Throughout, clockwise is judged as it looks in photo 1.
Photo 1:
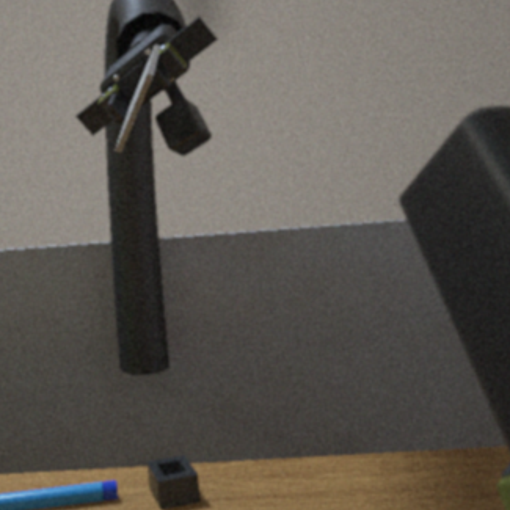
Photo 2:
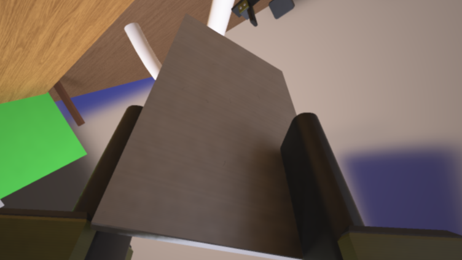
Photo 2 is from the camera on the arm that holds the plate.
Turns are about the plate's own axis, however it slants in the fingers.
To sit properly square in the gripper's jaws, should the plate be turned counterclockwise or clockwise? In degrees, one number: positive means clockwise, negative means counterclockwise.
29
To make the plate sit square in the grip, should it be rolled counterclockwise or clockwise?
Clockwise
